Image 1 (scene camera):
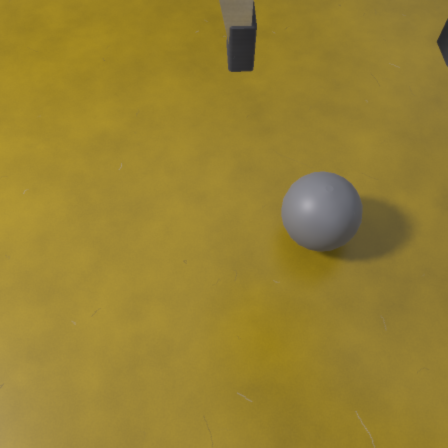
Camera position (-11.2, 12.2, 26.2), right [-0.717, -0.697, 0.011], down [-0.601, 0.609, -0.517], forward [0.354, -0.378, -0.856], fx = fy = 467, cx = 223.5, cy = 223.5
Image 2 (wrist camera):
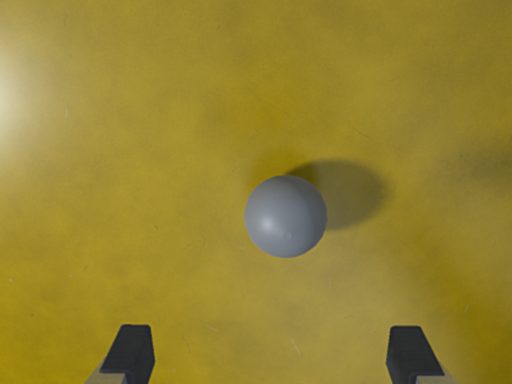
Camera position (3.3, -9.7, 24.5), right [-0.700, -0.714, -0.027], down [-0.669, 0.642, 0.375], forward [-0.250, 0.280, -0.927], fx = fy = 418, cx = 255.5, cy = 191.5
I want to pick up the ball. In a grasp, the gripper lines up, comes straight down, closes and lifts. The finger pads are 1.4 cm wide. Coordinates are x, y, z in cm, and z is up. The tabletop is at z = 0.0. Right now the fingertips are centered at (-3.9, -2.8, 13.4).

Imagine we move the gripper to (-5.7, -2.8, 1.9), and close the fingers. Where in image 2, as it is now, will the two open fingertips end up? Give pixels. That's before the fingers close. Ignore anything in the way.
(224, 225) and (354, 224)

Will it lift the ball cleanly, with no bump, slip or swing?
Yes.

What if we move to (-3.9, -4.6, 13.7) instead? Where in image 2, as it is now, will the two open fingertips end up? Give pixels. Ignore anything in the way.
(188, 318) and (435, 319)

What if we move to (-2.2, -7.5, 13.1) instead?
(213, 220) and (475, 219)

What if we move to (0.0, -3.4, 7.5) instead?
(130, 189) and (308, 188)

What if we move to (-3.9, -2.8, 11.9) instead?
(163, 314) and (376, 315)

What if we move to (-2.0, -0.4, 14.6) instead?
(49, 375) and (296, 377)

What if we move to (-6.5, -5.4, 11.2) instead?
(263, 306) and (469, 307)
